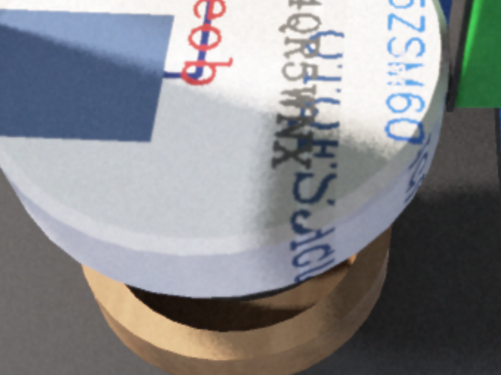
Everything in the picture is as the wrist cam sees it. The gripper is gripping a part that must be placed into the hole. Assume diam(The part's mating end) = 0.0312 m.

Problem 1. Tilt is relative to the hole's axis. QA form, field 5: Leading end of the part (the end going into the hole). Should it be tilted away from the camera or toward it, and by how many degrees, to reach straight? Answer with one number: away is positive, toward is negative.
-2.2°
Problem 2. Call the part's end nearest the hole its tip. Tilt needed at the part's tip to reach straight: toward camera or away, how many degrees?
Toward, 2.2°
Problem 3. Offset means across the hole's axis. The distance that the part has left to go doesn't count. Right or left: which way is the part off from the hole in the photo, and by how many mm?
Right, 1 mm
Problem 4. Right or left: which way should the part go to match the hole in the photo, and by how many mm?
Left, 1 mm
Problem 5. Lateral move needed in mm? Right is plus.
-1 mm
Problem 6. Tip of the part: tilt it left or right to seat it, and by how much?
Left by 1.5°
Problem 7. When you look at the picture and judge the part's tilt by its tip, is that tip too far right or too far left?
The tip is too far right.
